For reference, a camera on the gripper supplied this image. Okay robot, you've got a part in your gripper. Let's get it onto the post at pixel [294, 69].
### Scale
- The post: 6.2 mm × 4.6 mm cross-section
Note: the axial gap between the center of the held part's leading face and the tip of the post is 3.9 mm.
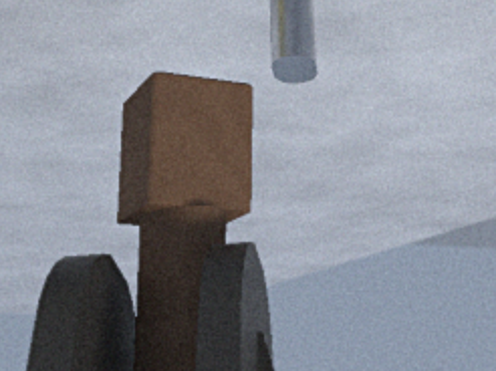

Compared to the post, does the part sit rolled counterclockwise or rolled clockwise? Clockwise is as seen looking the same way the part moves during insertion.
Clockwise
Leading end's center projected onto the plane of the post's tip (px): (187, 58)
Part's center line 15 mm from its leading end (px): (181, 243)
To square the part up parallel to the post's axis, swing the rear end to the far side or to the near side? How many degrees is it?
Near side, 9°
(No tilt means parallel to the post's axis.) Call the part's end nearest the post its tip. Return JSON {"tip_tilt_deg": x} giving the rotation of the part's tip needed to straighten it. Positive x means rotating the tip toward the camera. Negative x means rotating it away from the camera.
{"tip_tilt_deg": -9}
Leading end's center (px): (186, 93)
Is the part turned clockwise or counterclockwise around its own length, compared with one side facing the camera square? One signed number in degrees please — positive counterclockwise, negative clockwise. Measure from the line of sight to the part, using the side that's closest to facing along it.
-17
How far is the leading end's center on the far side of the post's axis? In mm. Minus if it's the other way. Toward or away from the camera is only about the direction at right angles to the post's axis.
-2.5
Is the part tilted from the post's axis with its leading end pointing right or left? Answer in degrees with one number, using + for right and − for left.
+2
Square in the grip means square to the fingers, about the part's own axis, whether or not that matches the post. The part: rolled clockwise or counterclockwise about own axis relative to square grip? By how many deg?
Clockwise, 29°
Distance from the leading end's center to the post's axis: 11.1 mm
